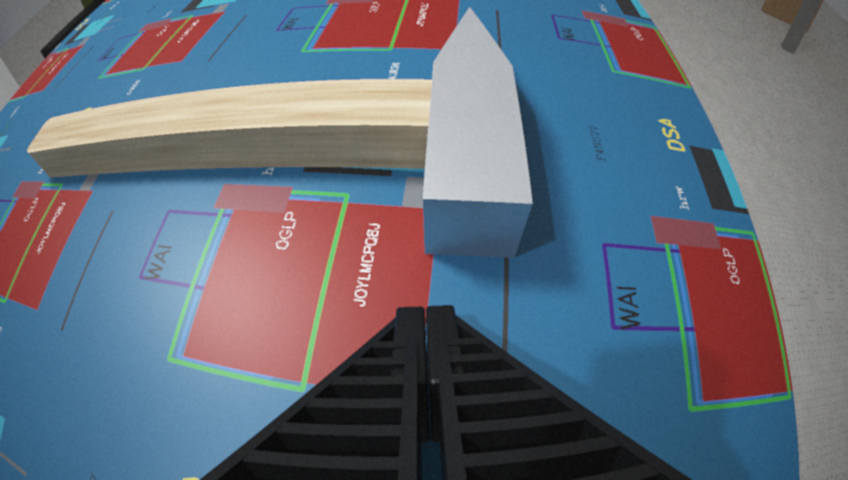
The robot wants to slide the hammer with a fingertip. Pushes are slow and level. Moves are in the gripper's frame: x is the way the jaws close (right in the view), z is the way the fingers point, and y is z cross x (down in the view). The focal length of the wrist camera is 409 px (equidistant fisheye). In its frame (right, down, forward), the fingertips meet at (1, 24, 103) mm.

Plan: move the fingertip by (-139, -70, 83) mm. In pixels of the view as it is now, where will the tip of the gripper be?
(136, 112)

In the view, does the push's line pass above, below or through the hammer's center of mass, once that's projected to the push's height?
Below it

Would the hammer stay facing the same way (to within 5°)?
No

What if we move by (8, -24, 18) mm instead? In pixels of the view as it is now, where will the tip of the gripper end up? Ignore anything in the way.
(451, 222)
